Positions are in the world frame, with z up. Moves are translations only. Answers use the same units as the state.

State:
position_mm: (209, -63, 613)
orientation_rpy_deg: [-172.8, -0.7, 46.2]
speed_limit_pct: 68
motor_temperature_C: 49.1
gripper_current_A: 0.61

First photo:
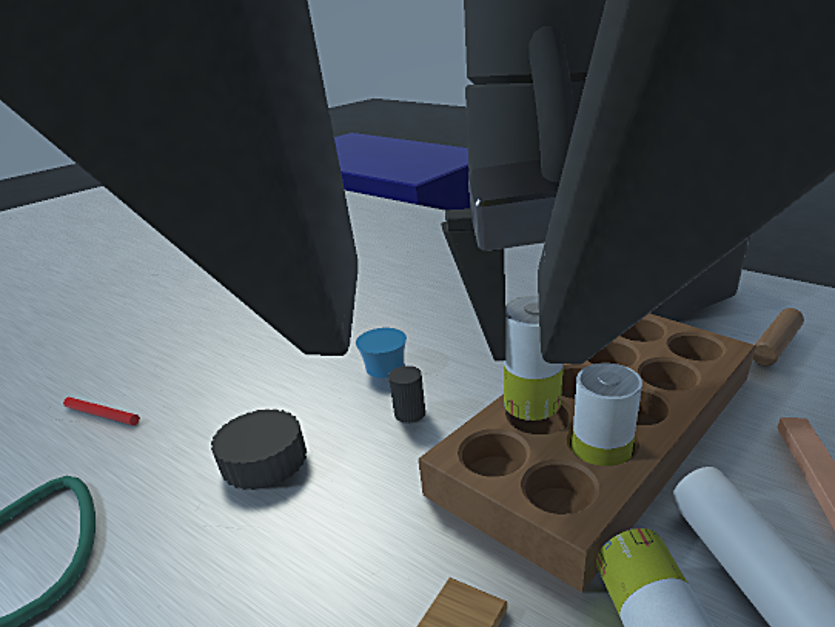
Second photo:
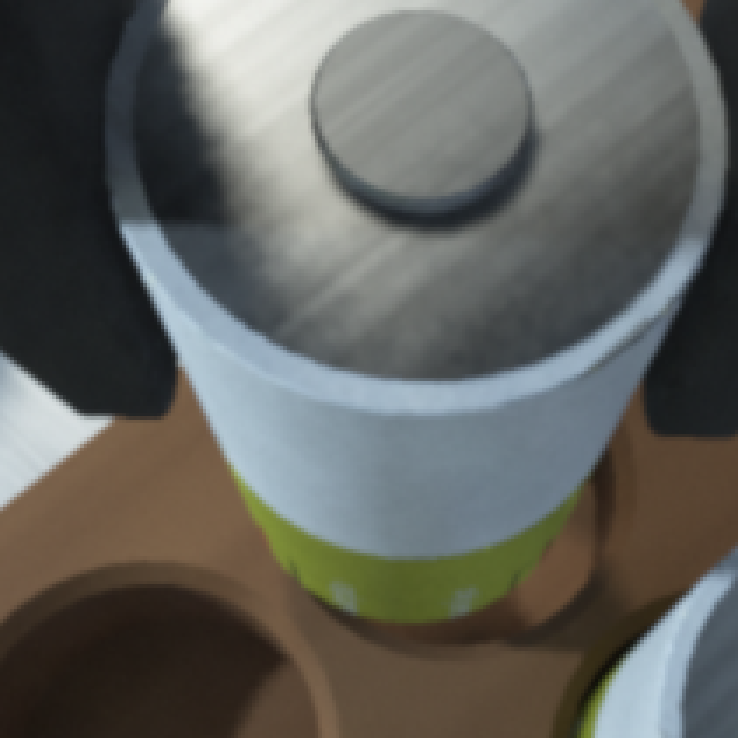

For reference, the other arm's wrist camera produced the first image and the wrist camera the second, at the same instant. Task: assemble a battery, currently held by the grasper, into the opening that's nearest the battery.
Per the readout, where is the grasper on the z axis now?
613
